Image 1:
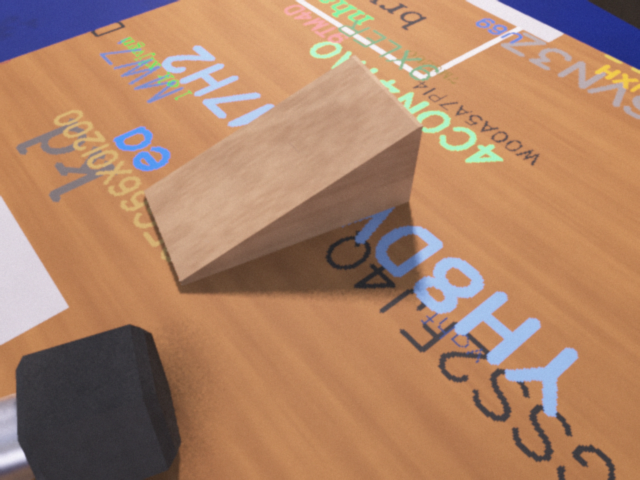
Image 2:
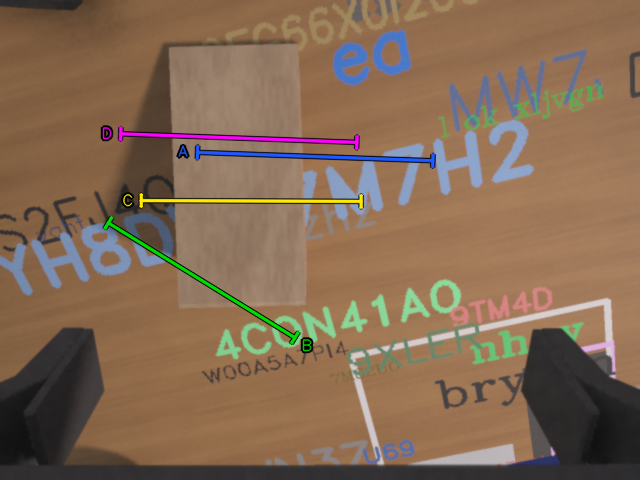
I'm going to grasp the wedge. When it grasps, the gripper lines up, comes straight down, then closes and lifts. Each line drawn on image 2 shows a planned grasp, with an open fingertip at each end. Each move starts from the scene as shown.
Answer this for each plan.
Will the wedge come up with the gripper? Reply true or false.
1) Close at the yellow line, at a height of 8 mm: true
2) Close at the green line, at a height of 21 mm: false
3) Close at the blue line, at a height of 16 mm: false
